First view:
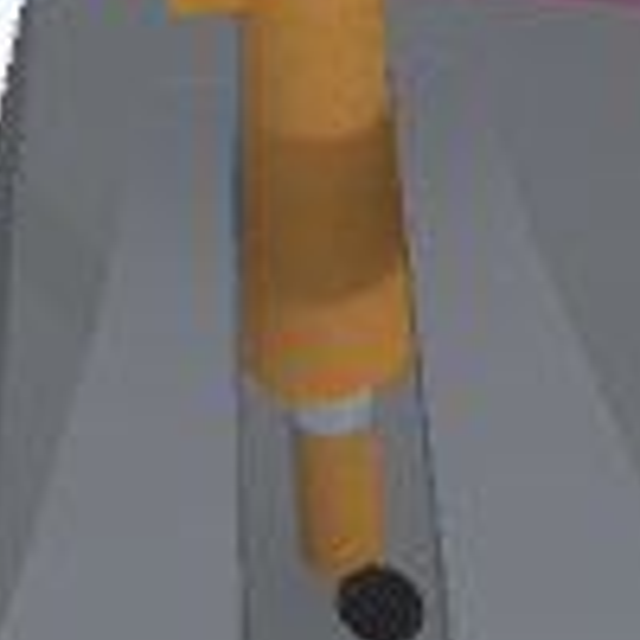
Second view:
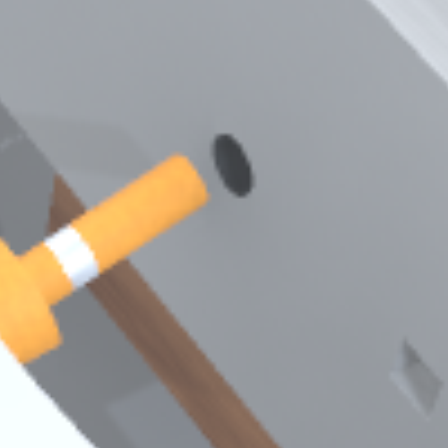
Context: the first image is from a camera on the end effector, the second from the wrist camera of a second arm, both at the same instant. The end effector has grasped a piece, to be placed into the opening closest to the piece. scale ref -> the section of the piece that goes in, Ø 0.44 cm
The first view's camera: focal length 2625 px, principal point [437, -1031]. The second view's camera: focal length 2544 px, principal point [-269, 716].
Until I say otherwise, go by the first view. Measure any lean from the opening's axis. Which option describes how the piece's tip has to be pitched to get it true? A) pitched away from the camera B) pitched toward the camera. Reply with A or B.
B
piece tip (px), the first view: [337, 541]

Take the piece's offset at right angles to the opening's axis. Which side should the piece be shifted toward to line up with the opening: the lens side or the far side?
the lens side

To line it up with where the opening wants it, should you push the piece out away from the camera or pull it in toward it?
Pull in
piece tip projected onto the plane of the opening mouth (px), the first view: [330, 565]
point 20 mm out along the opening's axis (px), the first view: [464, 311]
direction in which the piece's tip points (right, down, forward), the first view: [0.03, 0.95, 0.31]
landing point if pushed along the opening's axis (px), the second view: [210, 169]
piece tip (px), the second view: [192, 178]
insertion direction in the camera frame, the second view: [0.87, -0.43, 0.22]

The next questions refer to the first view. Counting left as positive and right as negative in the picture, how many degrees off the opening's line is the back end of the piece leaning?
14°

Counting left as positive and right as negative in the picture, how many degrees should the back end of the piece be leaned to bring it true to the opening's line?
-14°
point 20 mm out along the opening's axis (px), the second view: [5, 270]
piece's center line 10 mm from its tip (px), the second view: [81, 251]
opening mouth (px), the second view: [232, 165]
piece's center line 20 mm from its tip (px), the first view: [320, 250]
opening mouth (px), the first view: [379, 605]

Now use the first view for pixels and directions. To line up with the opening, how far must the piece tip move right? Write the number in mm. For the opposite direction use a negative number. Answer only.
+3.1

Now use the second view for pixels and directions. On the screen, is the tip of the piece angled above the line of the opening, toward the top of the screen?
Yes
